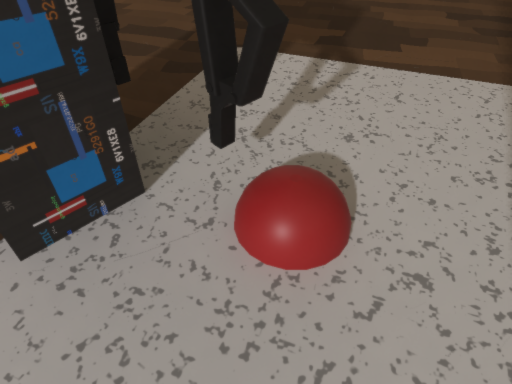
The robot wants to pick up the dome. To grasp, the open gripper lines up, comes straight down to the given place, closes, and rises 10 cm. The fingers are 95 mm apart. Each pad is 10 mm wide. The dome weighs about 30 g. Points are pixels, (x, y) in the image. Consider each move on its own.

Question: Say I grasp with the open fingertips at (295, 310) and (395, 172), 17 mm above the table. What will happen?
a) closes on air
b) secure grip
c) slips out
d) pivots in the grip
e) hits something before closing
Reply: a

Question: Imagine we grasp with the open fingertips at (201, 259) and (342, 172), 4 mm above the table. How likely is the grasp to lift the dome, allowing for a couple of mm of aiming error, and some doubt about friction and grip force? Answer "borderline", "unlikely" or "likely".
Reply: likely

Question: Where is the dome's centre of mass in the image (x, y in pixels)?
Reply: (293, 207)
